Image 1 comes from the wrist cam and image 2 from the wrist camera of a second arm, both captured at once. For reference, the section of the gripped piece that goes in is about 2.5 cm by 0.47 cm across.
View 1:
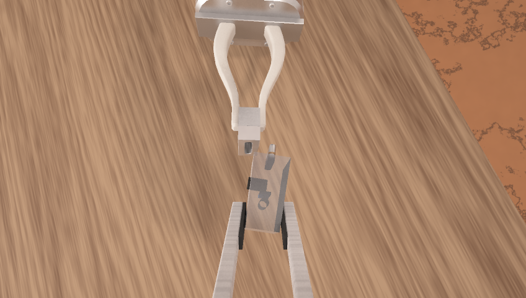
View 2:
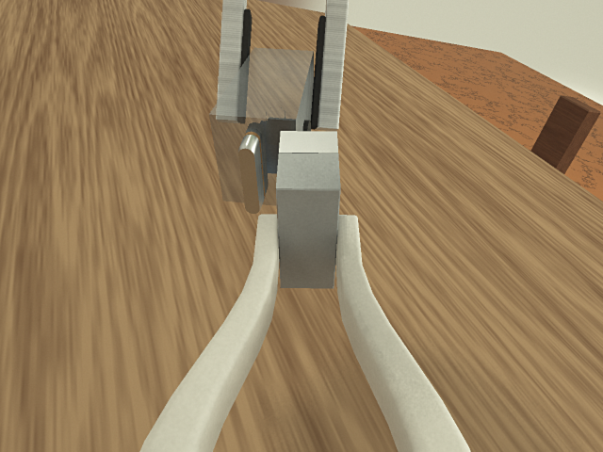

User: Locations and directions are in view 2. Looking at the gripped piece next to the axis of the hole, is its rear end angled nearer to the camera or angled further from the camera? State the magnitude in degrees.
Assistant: 1 degree nearer
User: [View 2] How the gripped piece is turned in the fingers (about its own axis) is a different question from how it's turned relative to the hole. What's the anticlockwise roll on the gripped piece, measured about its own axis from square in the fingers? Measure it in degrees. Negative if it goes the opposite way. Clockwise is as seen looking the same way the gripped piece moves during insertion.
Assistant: -6
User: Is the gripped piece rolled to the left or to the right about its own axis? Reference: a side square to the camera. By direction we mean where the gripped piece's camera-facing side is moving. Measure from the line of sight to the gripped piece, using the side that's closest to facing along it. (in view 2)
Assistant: left
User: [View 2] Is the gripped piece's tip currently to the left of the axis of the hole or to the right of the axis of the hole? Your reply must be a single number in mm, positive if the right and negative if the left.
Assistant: -17
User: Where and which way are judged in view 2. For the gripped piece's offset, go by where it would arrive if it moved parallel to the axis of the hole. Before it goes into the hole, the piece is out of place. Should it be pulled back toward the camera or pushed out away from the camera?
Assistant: Pulled back
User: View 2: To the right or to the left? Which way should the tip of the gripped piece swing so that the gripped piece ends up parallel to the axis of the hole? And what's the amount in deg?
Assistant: 8 degrees right
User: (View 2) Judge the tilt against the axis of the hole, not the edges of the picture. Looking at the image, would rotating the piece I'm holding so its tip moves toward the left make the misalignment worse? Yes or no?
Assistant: Yes
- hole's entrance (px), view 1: (248, 148)
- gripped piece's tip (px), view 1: (271, 149)
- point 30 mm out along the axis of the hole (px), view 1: (247, 190)
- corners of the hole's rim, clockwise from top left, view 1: (245, 142), (252, 142), (251, 153), (244, 153)
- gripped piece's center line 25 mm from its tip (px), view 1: (266, 183)
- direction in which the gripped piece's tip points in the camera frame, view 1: [0.13, -0.93, 0.34]
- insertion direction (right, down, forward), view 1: [-0.01, -0.95, 0.33]
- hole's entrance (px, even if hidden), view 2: (308, 183)
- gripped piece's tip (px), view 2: (249, 183)
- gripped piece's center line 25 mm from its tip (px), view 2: (267, 133)
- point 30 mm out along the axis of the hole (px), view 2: (308, 125)
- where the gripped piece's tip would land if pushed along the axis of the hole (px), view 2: (249, 184)
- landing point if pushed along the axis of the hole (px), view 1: (271, 149)
